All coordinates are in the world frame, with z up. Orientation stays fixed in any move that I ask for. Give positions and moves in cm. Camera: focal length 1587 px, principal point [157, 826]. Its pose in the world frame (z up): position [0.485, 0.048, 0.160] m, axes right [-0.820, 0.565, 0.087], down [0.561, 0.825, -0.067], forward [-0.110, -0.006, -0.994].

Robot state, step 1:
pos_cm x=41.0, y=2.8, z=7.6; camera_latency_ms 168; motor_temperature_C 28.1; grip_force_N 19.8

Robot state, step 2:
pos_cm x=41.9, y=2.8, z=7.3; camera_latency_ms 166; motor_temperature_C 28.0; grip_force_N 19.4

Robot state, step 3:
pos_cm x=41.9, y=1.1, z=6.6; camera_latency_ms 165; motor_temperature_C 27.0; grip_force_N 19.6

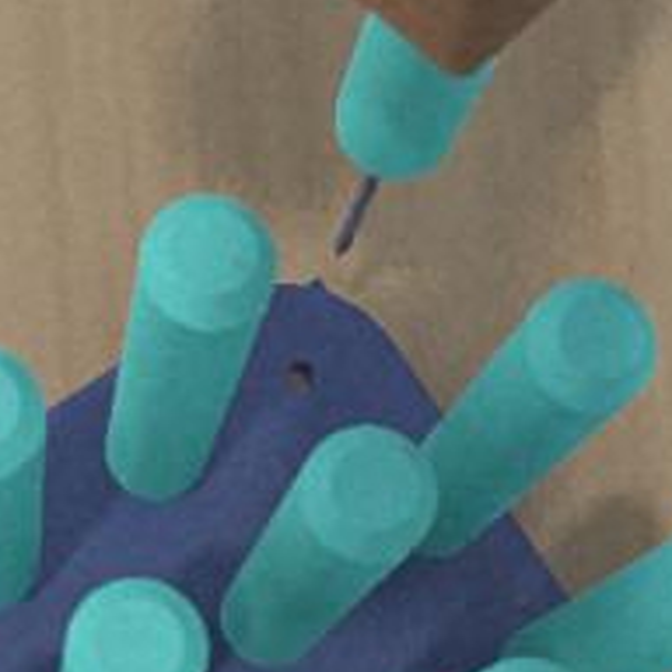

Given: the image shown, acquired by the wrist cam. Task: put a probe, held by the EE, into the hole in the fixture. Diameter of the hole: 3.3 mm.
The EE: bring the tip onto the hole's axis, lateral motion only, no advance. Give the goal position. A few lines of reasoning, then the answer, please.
Now at x=41.9, y=1.1, z=6.6
Move by x=0.5, y=0.5, z=0.0
x: 41.9 + 0.5 = 42.4
y: 1.1 + 0.5 = 1.6
z: 6.6 + 0.0 = 6.6
So: x=42.4, y=1.6, z=6.6
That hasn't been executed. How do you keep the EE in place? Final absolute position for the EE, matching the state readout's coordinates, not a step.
x=41.9, y=1.1, z=6.6
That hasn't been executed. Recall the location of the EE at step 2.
x=41.9, y=2.8, z=7.3
